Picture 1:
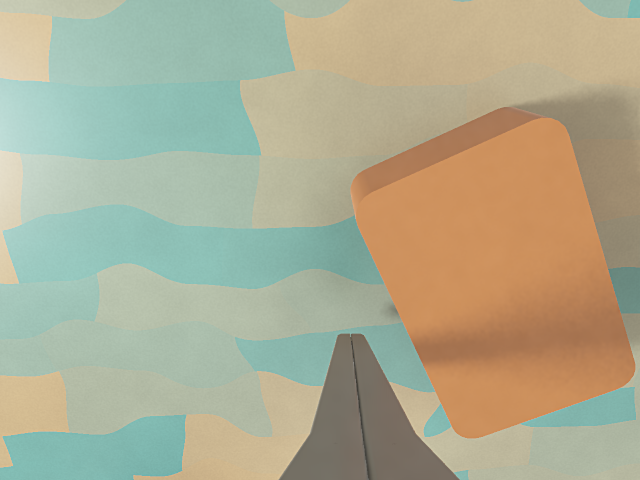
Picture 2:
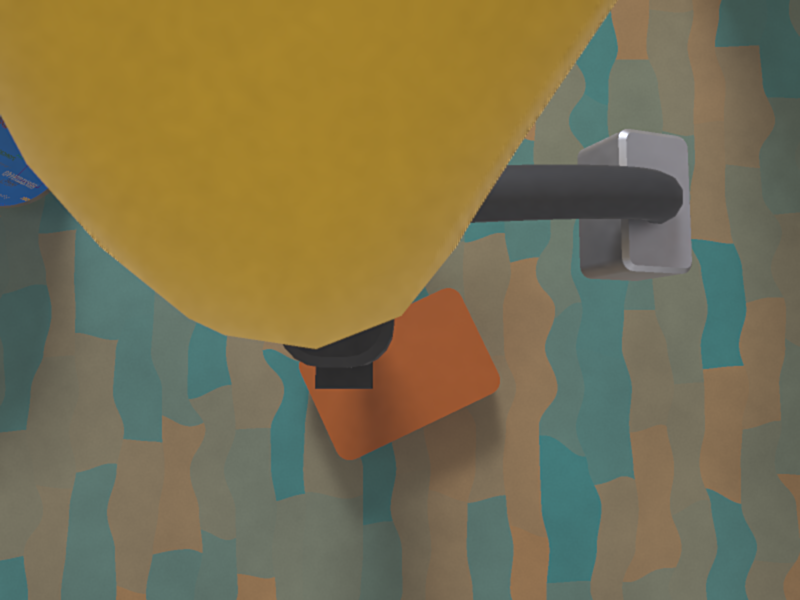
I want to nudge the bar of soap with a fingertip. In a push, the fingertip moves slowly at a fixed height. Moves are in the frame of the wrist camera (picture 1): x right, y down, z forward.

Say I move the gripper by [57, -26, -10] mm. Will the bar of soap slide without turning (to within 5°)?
Yes

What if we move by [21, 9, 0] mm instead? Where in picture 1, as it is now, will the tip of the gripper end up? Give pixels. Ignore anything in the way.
[415, 366]
